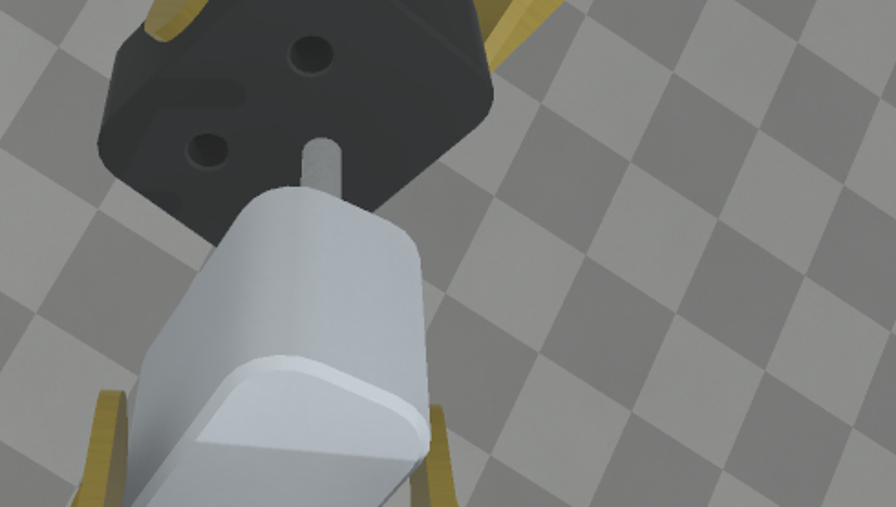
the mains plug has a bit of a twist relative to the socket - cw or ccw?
ccw
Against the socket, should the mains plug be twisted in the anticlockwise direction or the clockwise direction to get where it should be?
clockwise
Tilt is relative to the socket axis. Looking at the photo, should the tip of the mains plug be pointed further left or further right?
It should be pointed further left.
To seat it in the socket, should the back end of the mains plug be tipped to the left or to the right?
right
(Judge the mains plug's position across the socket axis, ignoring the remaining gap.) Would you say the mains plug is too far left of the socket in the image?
No
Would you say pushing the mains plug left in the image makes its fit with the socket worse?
No
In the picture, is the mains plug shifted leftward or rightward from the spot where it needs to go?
It's shifted rightward.
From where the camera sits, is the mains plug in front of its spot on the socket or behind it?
behind
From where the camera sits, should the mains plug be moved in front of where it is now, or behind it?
in front
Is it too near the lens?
No
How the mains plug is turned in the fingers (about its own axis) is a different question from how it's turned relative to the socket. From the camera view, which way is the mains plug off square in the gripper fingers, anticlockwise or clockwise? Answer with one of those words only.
clockwise
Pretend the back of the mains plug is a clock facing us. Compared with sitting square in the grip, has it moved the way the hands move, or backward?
It has moved the way the hands move, 27°.
